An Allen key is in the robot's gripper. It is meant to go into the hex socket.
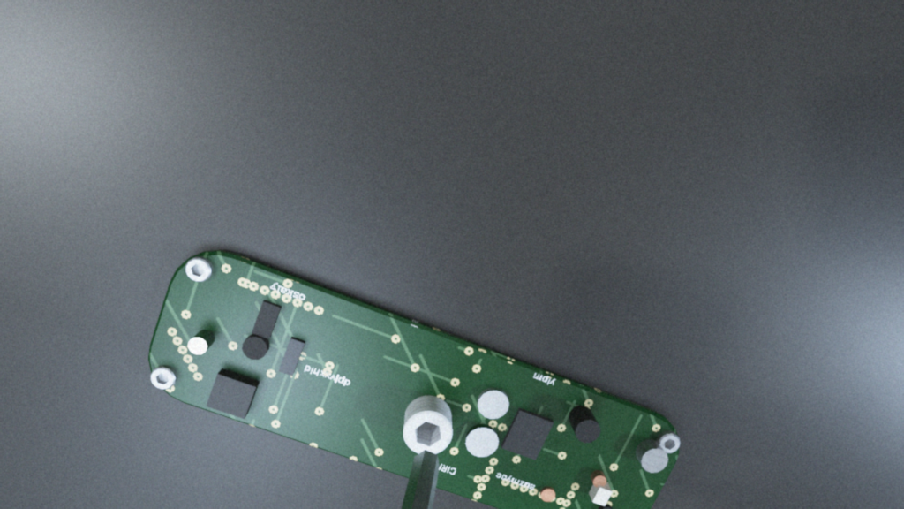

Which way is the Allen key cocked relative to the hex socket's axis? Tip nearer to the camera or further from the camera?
further
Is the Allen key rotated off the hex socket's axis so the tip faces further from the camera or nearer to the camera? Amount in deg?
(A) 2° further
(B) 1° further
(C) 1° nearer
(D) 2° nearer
A
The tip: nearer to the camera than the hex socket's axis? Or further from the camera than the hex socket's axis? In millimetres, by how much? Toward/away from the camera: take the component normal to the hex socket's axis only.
1 mm further
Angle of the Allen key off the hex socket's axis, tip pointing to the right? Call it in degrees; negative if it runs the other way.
6
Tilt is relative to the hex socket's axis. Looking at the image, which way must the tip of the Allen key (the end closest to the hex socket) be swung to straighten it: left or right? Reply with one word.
left
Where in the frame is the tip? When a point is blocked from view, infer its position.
(427, 460)
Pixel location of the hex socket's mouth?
(427, 434)
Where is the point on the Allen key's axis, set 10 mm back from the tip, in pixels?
(421, 488)
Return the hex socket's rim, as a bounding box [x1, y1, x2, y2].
[414, 421, 441, 446]
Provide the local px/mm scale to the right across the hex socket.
4.4
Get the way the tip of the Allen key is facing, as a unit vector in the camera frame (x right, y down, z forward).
[0.06, -0.20, 0.98]
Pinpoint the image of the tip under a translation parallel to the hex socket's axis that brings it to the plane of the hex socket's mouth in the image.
(427, 438)
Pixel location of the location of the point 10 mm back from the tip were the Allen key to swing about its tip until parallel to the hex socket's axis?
(426, 490)
